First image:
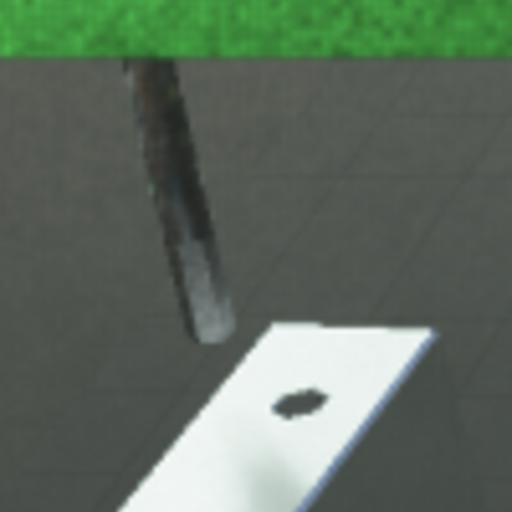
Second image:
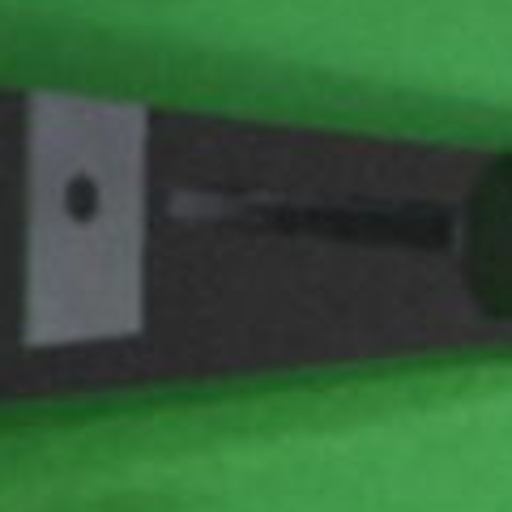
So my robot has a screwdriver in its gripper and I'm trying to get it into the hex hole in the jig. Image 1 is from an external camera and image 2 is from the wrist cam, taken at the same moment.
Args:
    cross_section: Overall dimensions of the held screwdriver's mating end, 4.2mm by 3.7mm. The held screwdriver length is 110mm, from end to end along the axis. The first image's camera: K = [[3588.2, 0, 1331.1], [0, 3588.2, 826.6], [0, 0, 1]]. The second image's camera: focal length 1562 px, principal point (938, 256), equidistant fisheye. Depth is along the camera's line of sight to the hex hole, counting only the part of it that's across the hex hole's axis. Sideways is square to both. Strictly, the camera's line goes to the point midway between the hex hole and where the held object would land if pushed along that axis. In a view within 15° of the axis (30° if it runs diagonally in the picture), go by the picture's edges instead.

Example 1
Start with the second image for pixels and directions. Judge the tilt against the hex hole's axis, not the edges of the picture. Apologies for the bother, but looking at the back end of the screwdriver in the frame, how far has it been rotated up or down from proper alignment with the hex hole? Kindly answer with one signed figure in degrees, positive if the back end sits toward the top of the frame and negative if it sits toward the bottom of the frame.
-3°

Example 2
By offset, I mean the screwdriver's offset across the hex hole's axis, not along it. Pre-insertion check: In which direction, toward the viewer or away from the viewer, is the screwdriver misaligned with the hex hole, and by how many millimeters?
Away from the viewer, 6.7 mm

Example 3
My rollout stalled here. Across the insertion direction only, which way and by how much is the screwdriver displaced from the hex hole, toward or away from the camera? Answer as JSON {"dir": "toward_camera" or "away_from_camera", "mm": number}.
{"dir": "away_from_camera", "mm": 6.7}

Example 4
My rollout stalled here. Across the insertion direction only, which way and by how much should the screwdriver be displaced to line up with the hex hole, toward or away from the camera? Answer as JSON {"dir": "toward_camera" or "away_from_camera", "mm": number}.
{"dir": "toward_camera", "mm": 6.7}

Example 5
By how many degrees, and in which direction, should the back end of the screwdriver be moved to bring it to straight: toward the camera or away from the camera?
3°, away from the camera

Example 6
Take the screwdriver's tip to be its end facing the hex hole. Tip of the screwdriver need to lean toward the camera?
Yes
